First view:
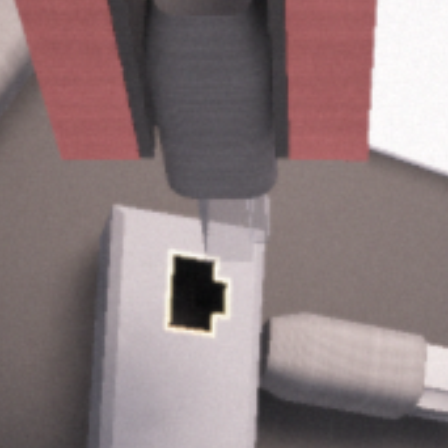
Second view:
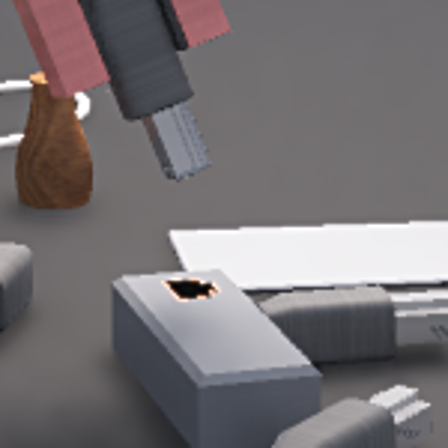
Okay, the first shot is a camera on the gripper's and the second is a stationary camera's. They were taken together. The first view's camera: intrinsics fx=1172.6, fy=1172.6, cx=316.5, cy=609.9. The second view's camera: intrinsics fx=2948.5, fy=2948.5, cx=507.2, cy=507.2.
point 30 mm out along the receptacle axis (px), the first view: (238, 228)
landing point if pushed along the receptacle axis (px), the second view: (186, 286)
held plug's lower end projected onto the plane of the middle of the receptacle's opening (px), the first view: (192, 284)
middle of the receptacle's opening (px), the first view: (192, 293)
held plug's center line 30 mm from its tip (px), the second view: (132, 41)
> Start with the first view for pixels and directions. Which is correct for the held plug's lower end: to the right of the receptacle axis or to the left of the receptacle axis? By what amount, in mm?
right, 0.1 mm
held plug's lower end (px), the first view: (230, 229)
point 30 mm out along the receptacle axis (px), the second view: (188, 155)
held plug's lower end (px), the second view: (186, 174)
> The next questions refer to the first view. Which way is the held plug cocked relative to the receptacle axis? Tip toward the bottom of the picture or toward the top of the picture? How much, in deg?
down, 16 degrees
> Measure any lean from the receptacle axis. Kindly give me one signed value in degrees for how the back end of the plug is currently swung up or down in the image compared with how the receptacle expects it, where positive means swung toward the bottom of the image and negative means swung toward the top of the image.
-16°
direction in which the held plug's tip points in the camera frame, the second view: [0.35, 0.90, 0.25]
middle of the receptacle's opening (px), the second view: (188, 289)
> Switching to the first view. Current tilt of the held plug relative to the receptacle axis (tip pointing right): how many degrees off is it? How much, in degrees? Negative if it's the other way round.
18
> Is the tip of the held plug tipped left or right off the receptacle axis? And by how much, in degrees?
right, 18 degrees
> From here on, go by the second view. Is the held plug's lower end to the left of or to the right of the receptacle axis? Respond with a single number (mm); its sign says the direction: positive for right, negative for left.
-0.5
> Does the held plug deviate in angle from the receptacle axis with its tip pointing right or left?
right
